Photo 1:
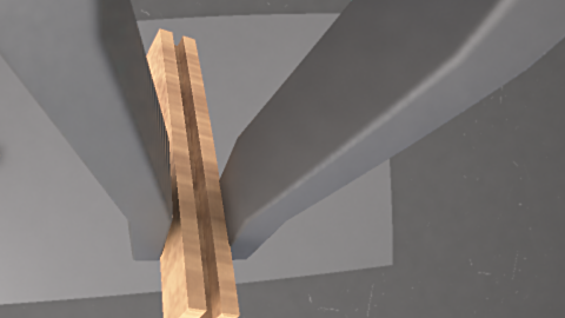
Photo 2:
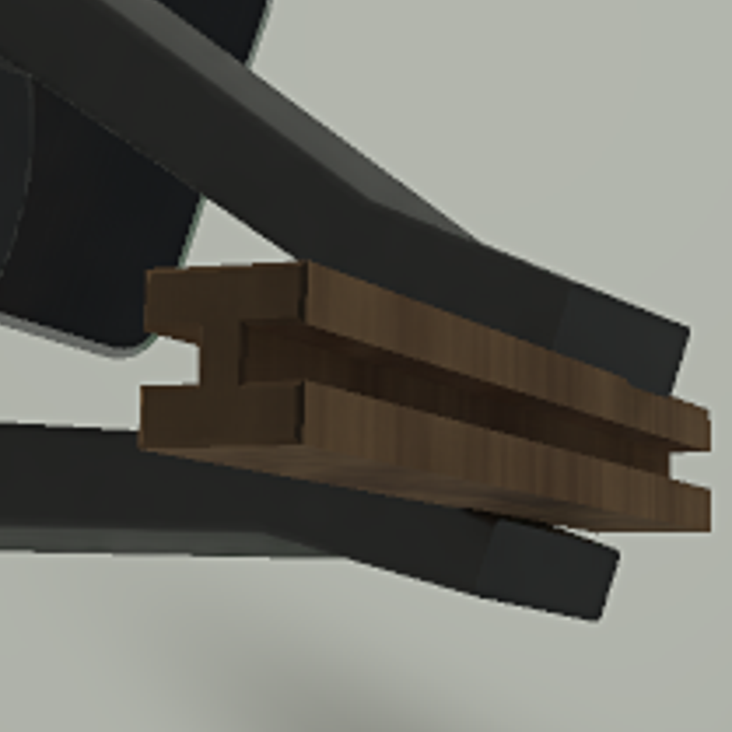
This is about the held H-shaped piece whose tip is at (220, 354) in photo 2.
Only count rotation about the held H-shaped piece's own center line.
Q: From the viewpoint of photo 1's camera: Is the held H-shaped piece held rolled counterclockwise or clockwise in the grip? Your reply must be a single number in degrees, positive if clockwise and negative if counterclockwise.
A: +19
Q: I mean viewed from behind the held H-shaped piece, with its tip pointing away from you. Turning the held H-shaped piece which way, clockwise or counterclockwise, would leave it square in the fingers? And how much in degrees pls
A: counterclockwise, 19 degrees
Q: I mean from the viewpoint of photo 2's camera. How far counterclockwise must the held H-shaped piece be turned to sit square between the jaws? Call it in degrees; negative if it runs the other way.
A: -19
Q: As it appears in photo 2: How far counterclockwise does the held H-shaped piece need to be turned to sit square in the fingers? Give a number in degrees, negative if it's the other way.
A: -19
